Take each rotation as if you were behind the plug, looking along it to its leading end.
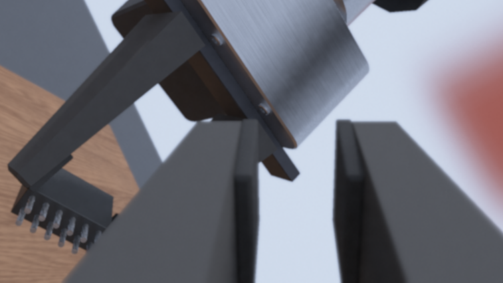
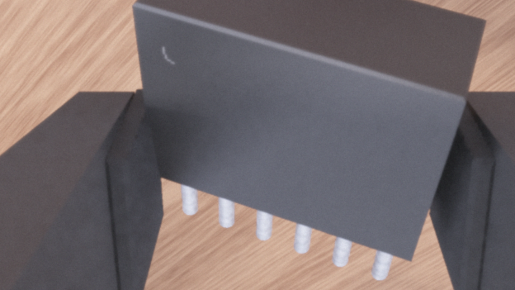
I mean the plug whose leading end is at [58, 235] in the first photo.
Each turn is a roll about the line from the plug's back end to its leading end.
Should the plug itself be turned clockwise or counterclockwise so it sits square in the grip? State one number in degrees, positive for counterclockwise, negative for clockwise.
19.7

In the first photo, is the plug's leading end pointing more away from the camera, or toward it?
Toward

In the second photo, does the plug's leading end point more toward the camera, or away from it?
Away
